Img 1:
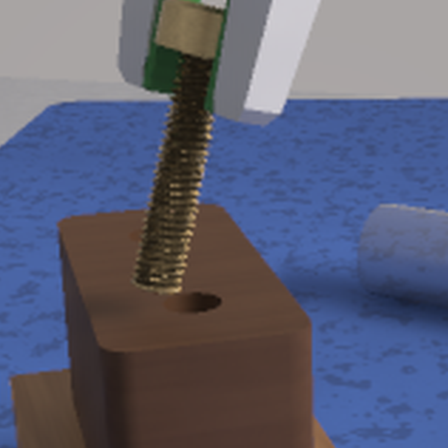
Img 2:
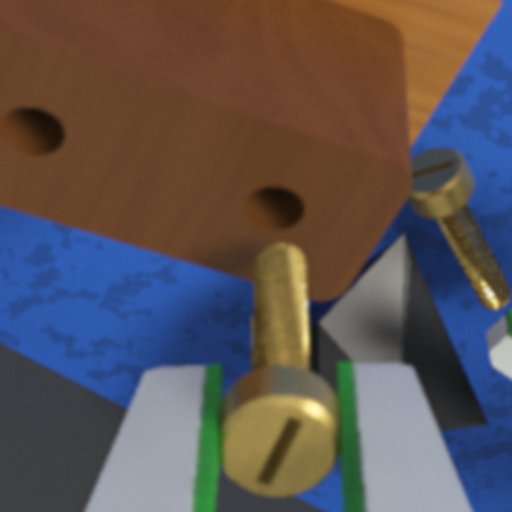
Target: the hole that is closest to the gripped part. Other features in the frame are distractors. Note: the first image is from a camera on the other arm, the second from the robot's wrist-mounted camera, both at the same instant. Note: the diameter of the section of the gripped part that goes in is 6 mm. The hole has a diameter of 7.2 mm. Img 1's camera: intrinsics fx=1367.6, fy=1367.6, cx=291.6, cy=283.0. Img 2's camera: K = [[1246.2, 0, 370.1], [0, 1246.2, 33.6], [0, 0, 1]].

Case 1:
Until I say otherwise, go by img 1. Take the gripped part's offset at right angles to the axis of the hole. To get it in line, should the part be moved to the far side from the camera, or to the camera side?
To the far side from the camera, 3.6 mm.

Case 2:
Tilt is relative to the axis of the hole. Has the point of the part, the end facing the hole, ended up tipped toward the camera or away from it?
Toward the camera

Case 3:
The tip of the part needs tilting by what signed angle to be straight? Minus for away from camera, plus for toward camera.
-6.4°

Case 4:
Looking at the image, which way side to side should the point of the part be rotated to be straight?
Right

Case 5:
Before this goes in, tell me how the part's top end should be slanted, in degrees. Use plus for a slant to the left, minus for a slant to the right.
+14.9°

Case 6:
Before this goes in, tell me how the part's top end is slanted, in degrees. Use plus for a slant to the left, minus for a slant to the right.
-14.9°

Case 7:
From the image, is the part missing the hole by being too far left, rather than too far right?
Yes
